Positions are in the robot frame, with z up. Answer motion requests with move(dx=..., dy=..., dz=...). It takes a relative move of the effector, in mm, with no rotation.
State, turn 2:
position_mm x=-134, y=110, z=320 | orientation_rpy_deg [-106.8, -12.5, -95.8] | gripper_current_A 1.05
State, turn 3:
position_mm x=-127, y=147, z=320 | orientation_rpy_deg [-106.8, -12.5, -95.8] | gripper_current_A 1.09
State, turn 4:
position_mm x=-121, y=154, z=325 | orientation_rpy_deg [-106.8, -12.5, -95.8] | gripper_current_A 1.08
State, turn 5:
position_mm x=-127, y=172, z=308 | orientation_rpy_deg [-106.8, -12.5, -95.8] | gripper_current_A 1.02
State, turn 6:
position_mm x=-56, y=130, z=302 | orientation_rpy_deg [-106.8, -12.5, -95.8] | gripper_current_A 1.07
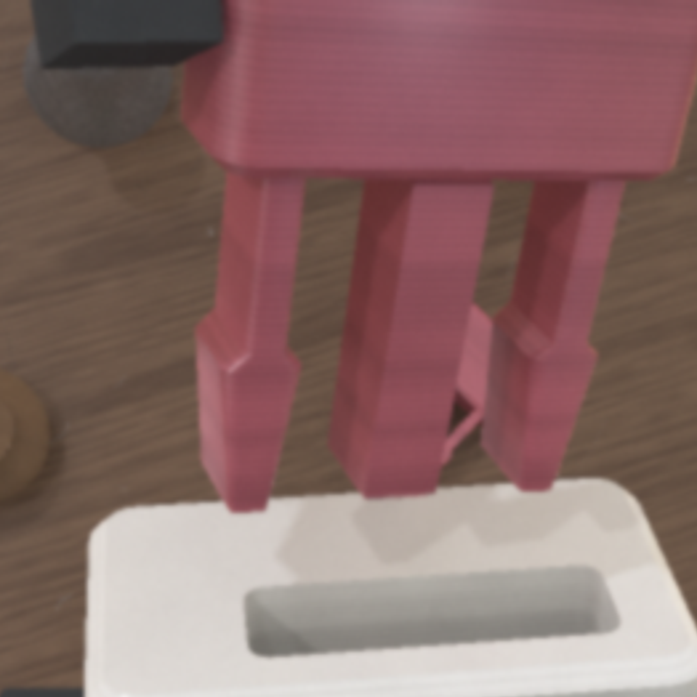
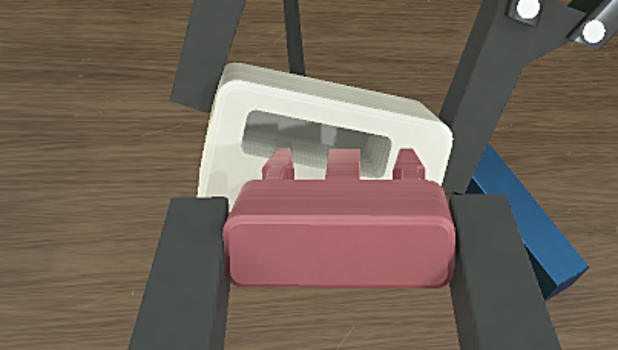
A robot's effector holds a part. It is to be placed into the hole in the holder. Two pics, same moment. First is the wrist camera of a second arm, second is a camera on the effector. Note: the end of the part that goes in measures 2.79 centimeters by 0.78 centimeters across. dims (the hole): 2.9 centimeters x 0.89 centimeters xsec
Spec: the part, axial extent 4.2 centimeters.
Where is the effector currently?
x=-56, y=130, z=302
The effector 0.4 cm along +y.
move(dx=0, dy=4, dz=0)
